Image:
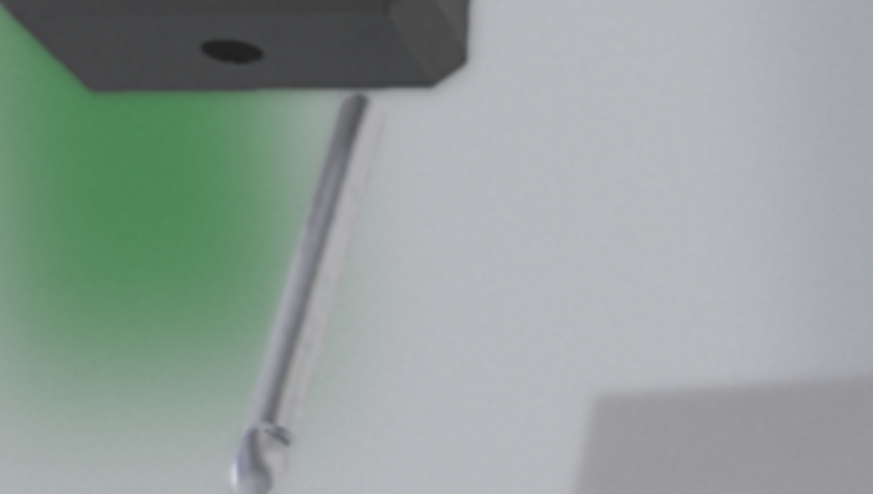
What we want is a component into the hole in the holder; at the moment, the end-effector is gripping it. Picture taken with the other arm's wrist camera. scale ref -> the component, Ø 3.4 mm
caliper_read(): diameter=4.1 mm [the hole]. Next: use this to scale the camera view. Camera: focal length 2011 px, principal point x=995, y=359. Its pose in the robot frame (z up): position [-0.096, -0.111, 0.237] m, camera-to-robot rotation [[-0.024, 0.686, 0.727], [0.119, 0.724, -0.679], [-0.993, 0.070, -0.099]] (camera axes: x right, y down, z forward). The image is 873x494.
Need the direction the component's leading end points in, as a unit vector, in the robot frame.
[-0.21, -0.96, -0.17]
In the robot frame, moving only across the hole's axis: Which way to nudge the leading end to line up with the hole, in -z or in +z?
+z
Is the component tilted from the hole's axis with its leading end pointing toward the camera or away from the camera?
away
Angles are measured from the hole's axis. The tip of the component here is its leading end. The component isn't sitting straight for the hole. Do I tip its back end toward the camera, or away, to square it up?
Away
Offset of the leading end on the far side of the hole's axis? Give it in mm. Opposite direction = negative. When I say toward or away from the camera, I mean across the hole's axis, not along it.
0.1
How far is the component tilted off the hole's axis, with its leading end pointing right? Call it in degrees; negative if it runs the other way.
10
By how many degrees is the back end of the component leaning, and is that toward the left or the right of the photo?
10°, toward the left.
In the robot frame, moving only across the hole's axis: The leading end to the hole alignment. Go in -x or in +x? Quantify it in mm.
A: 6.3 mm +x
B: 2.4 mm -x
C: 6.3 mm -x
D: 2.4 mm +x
B
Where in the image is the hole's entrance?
x=232, y=51
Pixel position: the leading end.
x=364, y=106
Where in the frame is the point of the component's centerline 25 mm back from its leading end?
x=273, y=419
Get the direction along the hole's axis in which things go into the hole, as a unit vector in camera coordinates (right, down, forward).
[-0.02, -0.96, 0.26]
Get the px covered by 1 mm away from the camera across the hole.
5.8
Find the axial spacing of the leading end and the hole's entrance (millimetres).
2.9 mm
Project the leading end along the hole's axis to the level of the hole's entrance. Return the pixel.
x=366, y=67
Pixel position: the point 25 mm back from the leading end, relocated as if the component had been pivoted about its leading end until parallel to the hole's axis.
x=342, y=459
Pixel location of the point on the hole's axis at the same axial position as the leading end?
x=229, y=91
